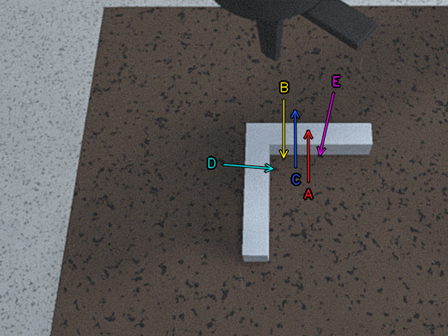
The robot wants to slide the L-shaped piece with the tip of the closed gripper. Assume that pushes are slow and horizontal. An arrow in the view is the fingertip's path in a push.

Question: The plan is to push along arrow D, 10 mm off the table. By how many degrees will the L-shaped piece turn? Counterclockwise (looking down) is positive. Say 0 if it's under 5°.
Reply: 0
